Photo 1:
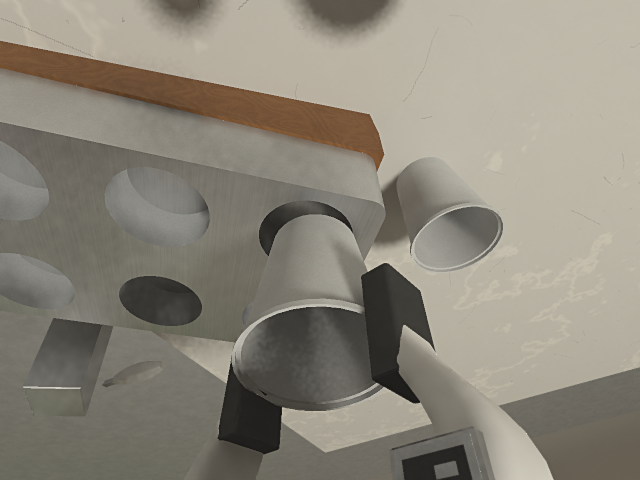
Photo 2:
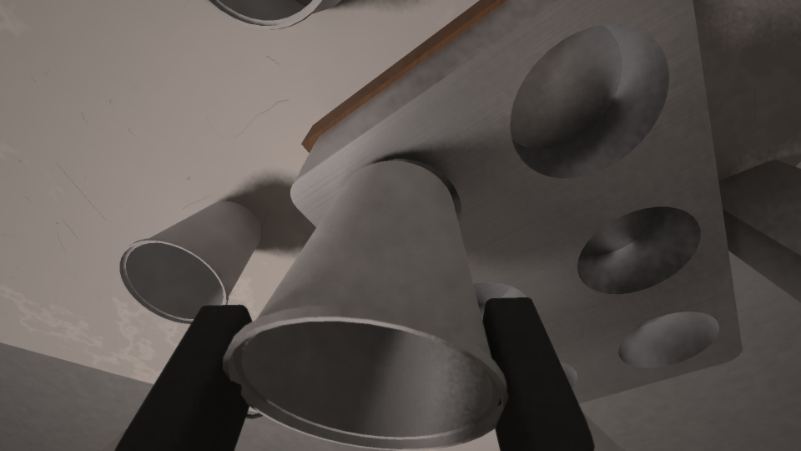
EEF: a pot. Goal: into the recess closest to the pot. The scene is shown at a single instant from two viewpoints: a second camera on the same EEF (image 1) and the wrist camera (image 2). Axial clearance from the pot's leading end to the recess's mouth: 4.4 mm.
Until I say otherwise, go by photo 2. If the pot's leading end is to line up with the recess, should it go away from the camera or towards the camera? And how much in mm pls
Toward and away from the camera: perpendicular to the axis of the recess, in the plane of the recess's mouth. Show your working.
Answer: Photo 2: tip at (396, 211), recess at (399, 216)
Photo 1: tip at (314, 249), recess at (306, 238)
Let g be the gap along the axis, d the offset away from photo 2's camera, and s the offset to the right in photo 2
s ≈ -1.1 mm
In photo 2 it looks -1.3 mm out along the axis: 0.56 g + 0.83 d + 0.01 s = -1.3
In photo 1 it looks 4.8 mm out along the axis: 0.67 g - 0.54 d + 0.51 s = 4.8
Solving: g = 4.4 mm, d = -4.5 mm
=> 4.5 mm away

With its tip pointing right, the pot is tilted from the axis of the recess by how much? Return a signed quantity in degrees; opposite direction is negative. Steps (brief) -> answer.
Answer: Tip at (396, 211)
50 mm back along its center line: (371, 358)
If it were straight, that would be at (393, 348)
The difference has a component of 22.2 px left
At about 4.92 px/mm, that's 22.2 / 4.92 = 4.5 mm
Its back end leans asin(4.5 / 50) = 5° that way, so its tip points right
=> 5

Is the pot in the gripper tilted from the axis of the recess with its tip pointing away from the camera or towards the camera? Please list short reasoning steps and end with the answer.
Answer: If it were straight, the pot would be seen about 33° from end-on
It's seen about 38° from end-on
Its back end leans 38 - 33 = 5° away from the camera, so its tip points towards the camera
=> Towards
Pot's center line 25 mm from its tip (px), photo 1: (315, 289)
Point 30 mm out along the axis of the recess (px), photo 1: (304, 291)
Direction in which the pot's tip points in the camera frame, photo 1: [-0.02, -0.58, 0.82]
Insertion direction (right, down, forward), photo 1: [0.00, -0.67, 0.74]
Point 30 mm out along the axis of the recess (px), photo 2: (399, 278)
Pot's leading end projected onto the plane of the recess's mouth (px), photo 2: (396, 204)
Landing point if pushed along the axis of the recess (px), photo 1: (314, 243)

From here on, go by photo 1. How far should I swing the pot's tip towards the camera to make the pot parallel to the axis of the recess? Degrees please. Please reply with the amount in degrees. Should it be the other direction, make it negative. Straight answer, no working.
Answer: 7
